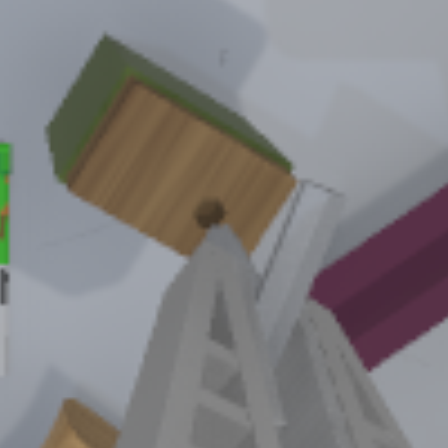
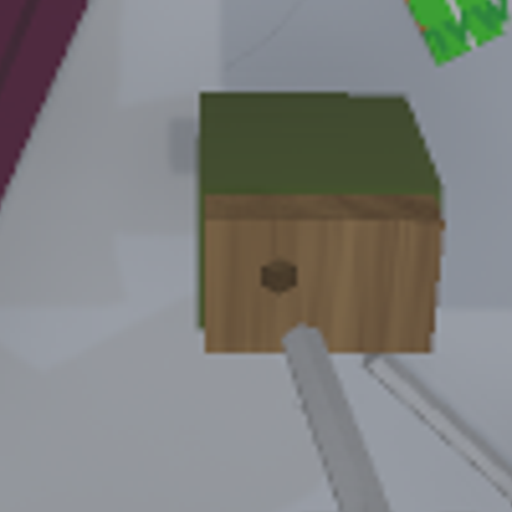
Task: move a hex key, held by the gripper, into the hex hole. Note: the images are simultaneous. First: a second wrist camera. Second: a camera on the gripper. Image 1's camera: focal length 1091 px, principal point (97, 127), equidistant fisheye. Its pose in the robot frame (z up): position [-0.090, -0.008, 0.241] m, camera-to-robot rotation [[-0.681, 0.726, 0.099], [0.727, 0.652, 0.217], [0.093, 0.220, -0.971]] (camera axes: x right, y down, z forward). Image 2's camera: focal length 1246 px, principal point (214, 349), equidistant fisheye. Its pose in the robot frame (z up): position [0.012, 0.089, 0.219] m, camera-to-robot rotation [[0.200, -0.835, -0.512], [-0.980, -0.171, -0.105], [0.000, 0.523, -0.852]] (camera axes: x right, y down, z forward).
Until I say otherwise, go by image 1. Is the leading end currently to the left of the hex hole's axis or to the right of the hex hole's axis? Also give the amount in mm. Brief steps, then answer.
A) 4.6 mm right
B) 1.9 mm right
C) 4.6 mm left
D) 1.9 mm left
Leading end at (220, 240), hex hole at (209, 213)
Gap along the axis ≈ 19.0 mm
Pushed straight in, it lands at (200, 207)
Its miss has a component of 10.0 px left
Scale that way ≈ 5.34 px/mm
Offset = 10.0 / 5.34 = 1.9 mm
So: D

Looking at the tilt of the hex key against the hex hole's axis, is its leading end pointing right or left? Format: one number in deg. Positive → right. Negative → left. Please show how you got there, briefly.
Leading end at (220, 240)
50 mm back along its center line: (260, 325)
If it were straight, that would be at (299, 367)
The difference has a component of 41.0 px left
At about 7.82 px/mm, that's 41.0 / 7.82 = 5.2 mm
Its rear end leans asin(5.2 / 50) = 6° that way, so its leading end points right
So: 6

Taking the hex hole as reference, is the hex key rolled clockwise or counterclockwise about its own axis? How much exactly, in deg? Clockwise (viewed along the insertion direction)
Can't tell exactly from this view: probably between 3 degrees clockwise and 30 degrees counterclockwise. I'd look again from closer, or from another side.

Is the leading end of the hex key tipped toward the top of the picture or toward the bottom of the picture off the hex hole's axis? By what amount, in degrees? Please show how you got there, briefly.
Leading end at (220, 240)
50 mm back along its center line: (260, 325)
If it were straight, that would be at (299, 367)
The difference has a component of 43.4 px toward the top of the picture
At about 7.36 px/mm, that's 43.4 / 7.36 = 5.9 mm
Its rear end leans asin(5.9 / 50) = 7° that way, so its leading end points toward the bottom of the picture
So: Down, 7 degrees

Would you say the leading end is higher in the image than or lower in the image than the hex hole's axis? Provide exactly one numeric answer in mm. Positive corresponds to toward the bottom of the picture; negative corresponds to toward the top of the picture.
-1.1
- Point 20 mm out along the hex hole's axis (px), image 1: (232, 248)
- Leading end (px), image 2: (301, 341)
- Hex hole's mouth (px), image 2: (279, 276)
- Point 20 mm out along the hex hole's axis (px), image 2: (285, 344)
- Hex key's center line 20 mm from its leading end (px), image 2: (334, 428)
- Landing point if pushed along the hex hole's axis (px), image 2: (293, 276)

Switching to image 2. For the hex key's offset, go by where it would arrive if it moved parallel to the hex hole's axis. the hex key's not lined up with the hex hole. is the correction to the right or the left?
to the left
